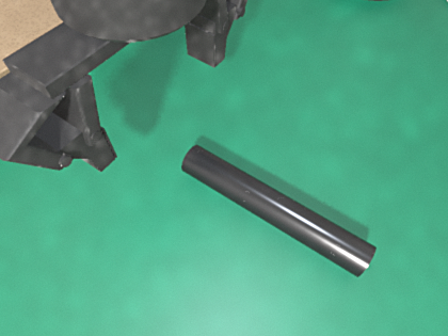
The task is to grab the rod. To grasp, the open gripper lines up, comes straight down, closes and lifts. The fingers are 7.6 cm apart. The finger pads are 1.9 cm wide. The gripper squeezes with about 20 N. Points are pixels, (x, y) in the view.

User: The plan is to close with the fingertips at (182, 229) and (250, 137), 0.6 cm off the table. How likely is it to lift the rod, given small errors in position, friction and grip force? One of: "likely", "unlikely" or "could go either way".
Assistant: likely
